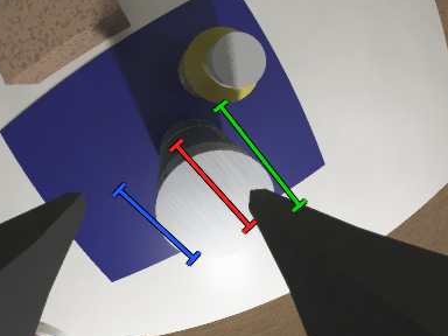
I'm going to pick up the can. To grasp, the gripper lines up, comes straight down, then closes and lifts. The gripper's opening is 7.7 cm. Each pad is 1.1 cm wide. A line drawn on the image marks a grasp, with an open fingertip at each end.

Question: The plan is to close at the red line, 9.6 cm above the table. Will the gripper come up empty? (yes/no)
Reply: no
